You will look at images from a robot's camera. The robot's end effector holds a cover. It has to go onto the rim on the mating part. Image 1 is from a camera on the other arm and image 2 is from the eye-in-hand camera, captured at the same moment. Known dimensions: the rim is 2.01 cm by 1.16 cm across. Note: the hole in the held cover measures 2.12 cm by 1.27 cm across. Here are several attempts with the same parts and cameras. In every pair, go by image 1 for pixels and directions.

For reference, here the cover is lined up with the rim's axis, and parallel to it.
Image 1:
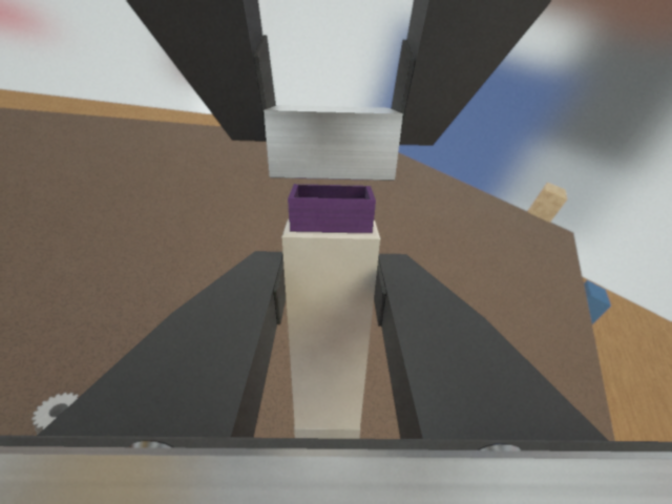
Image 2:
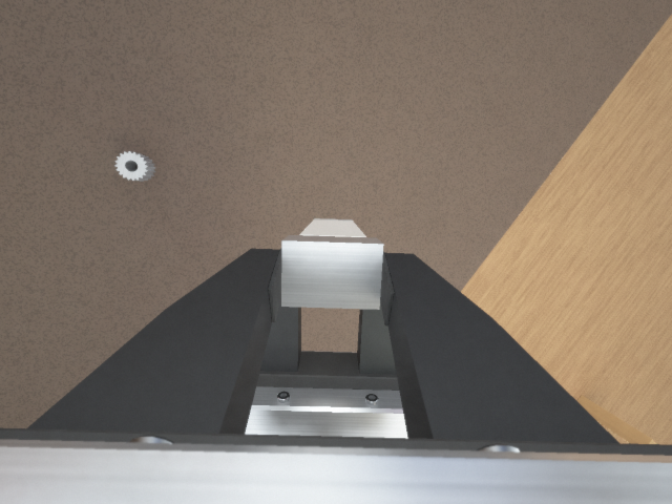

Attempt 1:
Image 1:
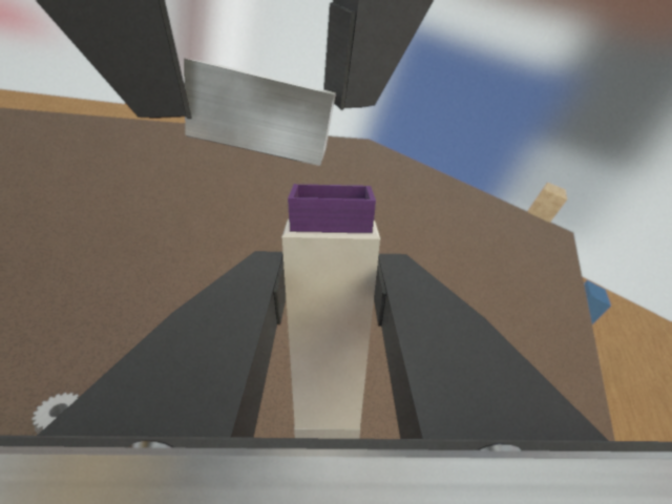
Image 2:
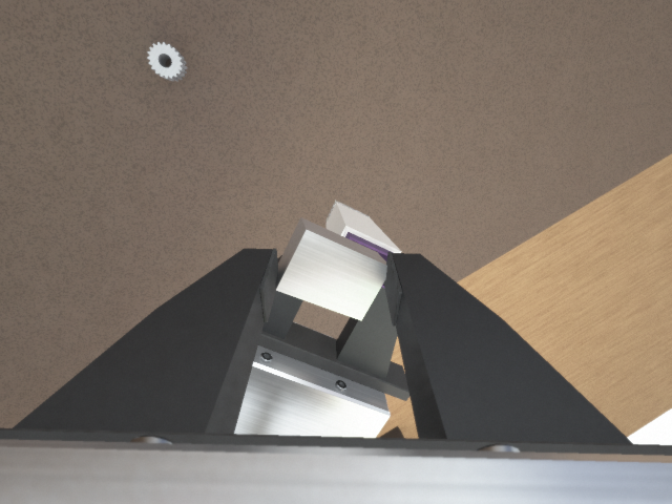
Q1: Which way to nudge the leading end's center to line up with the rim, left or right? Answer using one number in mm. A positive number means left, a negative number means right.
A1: -15.2
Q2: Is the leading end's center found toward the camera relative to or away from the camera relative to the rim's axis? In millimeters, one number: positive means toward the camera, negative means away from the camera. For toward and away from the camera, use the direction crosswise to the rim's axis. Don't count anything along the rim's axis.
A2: 0.4
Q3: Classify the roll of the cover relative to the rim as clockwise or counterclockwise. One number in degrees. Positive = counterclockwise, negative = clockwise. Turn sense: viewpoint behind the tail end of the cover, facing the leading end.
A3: -2
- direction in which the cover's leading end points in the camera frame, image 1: [-0.21, 0.86, 0.47]

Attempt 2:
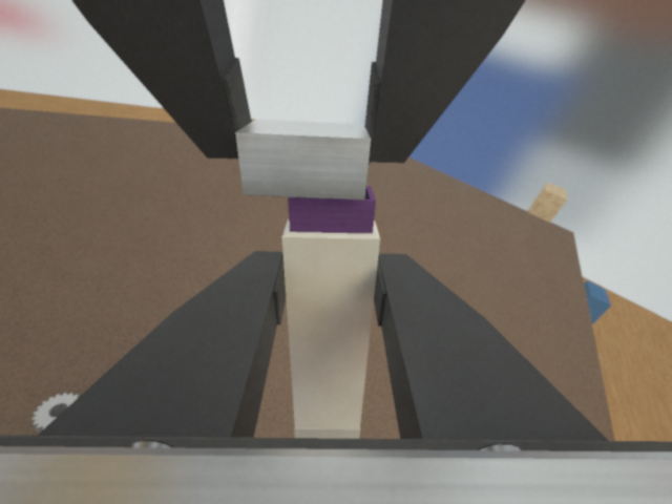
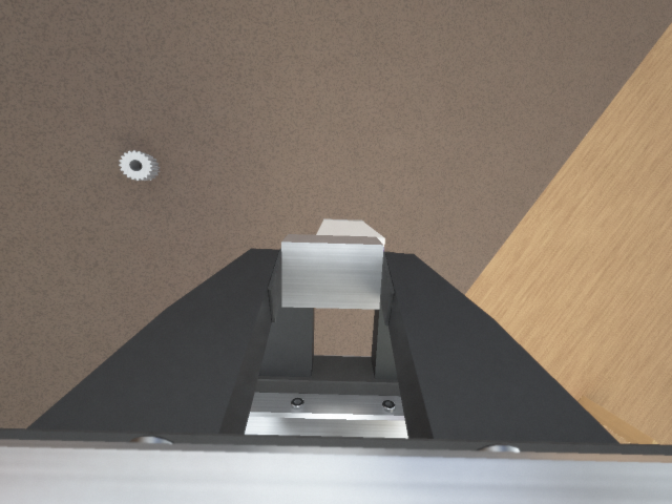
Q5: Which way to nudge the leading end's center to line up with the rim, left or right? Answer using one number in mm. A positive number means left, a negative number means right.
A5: -6.0
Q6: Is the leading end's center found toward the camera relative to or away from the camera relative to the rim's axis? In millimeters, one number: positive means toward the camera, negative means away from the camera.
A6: -0.4
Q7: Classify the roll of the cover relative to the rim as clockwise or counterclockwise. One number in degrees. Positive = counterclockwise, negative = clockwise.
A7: 0
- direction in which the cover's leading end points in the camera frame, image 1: [-0.04, 0.85, 0.52]
